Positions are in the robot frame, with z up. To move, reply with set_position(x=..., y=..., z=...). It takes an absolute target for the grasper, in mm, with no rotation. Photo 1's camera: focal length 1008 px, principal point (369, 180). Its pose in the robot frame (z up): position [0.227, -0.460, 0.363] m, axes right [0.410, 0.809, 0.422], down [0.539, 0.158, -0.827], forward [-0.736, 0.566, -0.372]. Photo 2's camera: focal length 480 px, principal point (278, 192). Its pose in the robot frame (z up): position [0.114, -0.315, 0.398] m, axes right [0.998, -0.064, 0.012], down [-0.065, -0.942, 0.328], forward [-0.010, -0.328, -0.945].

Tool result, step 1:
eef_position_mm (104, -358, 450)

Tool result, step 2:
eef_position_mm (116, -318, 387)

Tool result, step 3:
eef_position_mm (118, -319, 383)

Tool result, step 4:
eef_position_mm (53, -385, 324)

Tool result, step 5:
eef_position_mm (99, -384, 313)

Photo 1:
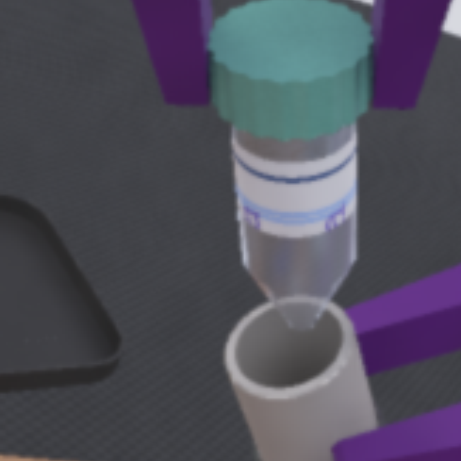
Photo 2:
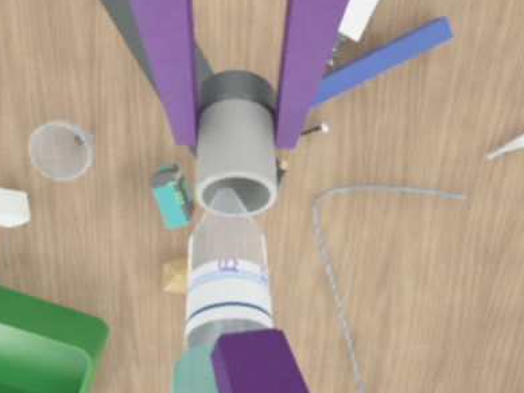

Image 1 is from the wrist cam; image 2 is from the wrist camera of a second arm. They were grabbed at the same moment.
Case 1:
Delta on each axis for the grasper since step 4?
(46, 1, -11)

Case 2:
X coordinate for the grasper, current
99

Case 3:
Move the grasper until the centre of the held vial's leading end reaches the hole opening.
set_position(x=102, y=-386, z=310)
